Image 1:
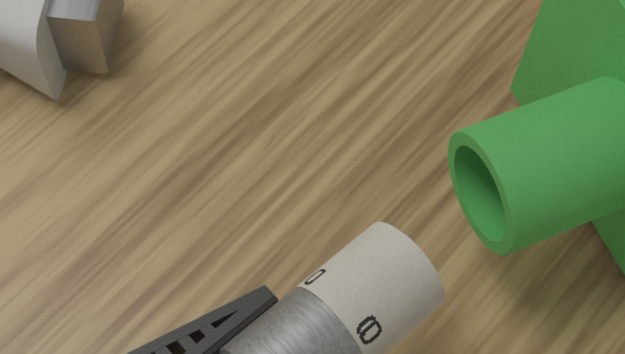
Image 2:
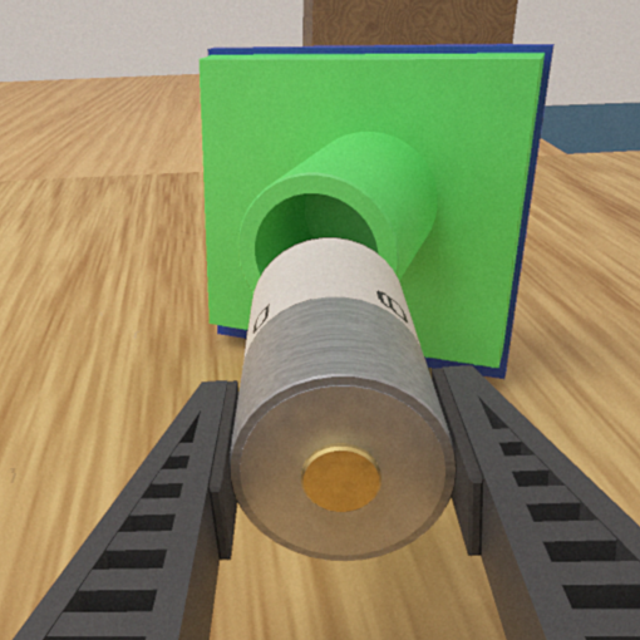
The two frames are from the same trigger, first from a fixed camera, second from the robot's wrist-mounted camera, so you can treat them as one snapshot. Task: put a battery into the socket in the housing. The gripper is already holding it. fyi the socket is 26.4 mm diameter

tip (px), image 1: (408, 263)
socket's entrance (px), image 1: (478, 193)
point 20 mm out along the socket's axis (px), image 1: (409, 220)
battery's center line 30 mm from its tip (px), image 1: (318, 339)
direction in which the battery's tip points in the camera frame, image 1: [0.74, -0.57, 0.34]
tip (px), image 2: (326, 309)
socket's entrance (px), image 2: (314, 256)
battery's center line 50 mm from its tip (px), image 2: (340, 475)
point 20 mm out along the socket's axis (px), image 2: (281, 290)
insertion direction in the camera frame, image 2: [0.44, -0.41, 0.80]
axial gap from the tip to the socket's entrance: 25.3 mm
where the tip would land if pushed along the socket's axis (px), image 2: (363, 262)
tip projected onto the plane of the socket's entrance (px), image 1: (497, 227)
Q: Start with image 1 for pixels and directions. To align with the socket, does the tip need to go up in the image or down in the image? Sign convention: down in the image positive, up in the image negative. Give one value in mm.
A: -9.7
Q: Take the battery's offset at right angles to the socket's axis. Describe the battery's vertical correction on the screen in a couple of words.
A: Move it up
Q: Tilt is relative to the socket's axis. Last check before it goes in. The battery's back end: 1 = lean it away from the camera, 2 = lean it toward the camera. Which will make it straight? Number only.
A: 1
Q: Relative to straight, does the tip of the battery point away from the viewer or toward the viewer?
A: away
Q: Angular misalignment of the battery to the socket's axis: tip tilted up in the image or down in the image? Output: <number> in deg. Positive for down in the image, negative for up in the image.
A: -17
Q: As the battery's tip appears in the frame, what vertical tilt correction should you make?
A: Tip tilted down
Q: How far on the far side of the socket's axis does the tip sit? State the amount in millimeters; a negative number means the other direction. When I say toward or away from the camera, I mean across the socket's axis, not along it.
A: -3.2
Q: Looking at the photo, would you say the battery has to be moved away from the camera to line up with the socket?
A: Yes
